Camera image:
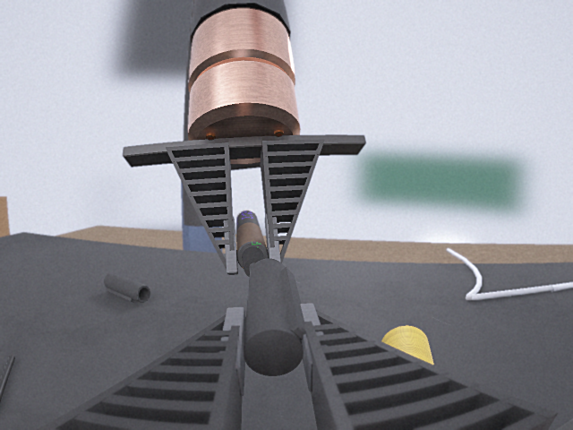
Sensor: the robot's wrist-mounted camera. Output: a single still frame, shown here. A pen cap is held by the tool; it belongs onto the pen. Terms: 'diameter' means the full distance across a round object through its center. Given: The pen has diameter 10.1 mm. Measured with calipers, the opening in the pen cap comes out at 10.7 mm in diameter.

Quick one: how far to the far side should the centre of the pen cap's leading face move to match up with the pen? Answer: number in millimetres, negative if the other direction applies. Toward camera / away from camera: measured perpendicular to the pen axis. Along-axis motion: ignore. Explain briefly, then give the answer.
Leading end at [268, 275], pen at [256, 277]
Gap along the axis ≈ 3.8 mm
Pushed straight on, it lands at [267, 272]
Its miss has a component of 2.6 px to the near side
Scale that way ≈ 2.36 px/mm
Offset = 2.6 / 2.36 = 1.1 mm
=> +1.1

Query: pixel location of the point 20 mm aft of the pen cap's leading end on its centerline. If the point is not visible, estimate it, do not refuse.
[269, 299]

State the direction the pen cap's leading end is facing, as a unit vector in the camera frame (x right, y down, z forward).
[-0.08, -0.21, 0.98]

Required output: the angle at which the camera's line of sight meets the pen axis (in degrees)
23

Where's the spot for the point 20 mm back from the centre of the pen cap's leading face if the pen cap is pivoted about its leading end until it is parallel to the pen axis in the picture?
[274, 299]
